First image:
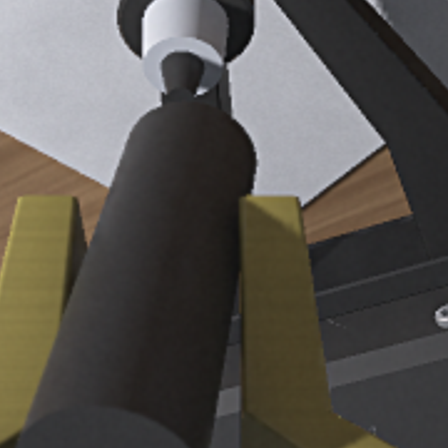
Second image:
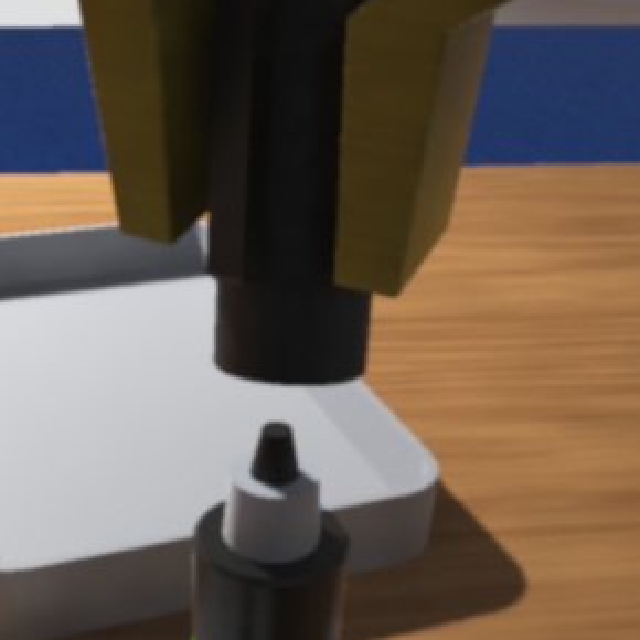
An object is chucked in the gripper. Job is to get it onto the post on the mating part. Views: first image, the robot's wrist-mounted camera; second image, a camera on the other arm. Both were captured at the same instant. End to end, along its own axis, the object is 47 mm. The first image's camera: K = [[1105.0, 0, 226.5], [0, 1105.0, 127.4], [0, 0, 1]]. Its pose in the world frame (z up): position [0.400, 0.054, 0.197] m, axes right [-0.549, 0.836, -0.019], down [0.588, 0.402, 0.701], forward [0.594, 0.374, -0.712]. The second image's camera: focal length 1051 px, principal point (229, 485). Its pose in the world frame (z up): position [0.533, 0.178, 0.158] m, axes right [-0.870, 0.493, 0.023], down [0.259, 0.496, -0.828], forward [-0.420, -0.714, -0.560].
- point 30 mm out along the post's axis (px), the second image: (293, 145)

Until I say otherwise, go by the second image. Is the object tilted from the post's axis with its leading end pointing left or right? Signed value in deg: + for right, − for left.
0

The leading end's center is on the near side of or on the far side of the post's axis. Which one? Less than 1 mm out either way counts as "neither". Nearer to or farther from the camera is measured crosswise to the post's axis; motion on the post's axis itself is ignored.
near side

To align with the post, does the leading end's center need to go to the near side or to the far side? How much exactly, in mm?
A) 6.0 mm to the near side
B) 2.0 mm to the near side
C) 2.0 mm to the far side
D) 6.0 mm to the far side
C

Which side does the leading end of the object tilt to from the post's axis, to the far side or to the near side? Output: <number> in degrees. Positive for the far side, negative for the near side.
-14

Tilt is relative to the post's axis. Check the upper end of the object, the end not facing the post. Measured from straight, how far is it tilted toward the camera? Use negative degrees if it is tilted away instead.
-14°
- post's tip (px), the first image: (180, 98)
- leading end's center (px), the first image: (191, 157)
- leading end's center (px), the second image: (289, 368)
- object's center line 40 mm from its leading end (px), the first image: (125, 411)
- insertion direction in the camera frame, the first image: [0.02, -0.70, 0.71]
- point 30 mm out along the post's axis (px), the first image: (166, 300)
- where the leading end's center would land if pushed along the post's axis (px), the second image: (284, 439)
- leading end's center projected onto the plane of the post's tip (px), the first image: (194, 107)
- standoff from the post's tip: 8.4 mm
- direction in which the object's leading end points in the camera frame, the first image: [0.11, -0.52, 0.85]
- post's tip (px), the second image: (277, 429)
